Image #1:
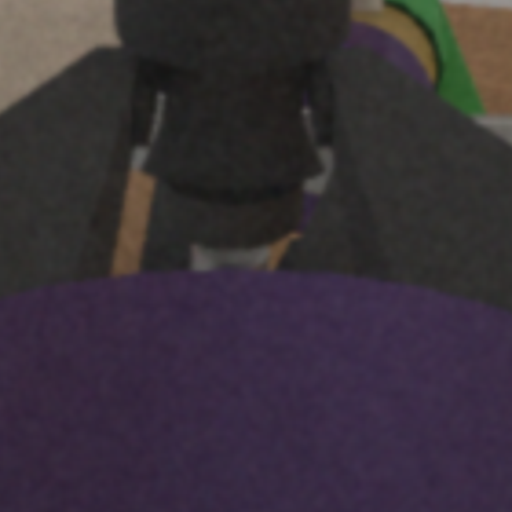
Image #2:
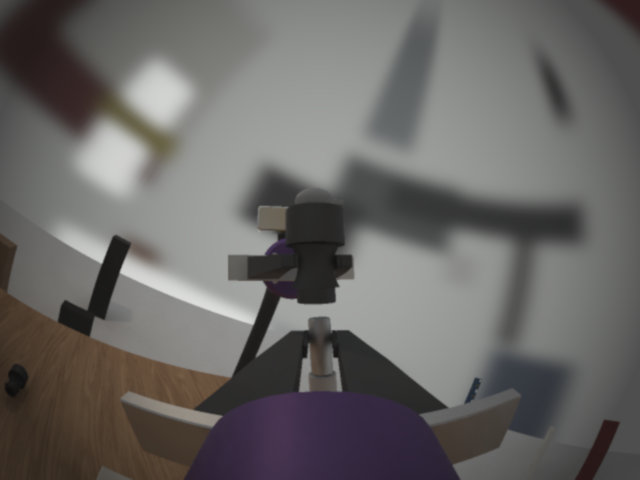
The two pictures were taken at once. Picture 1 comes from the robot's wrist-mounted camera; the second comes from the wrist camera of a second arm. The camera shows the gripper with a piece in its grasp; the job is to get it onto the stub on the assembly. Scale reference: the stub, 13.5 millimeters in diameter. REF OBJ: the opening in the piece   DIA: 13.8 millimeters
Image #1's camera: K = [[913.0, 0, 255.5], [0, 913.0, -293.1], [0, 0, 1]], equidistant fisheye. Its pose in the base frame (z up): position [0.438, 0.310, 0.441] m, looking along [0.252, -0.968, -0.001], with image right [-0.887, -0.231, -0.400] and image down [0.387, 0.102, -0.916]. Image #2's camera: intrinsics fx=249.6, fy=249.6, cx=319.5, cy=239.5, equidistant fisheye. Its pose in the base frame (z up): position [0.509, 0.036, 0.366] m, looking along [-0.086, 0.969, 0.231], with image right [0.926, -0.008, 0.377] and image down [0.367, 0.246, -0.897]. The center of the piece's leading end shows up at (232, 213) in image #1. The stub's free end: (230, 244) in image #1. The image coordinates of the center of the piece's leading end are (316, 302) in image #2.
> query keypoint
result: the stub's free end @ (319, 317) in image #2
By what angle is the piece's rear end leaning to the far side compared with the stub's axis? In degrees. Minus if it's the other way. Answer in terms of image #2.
-1.4
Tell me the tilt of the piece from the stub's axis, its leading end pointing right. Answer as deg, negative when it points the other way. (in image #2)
-1.8
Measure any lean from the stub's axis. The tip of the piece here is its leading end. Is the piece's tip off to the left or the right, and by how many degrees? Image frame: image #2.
The left, 1.8°
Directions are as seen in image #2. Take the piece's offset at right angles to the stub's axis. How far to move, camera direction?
3.1 mm toward the camera.
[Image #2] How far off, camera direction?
3.1 mm too far from the camera.
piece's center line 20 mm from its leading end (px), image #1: (232, 110)
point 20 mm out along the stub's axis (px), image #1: (232, 150)
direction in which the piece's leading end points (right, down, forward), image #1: [-0.01, 1.00, 0.01]
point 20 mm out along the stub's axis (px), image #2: (317, 284)
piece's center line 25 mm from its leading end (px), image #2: (315, 261)
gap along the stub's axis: 9.1 mm
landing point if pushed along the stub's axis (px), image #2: (317, 317)
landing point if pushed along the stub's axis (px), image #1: (231, 255)
